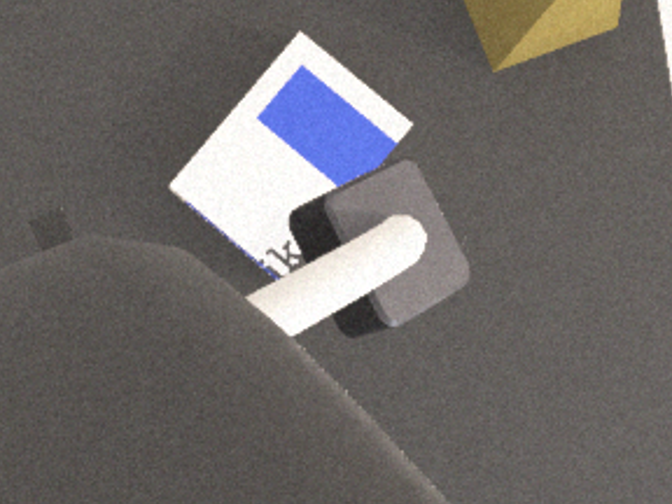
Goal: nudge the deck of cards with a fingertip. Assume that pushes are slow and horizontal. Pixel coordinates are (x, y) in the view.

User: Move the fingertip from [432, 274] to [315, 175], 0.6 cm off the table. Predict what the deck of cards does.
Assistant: It slides along with almost no turn.
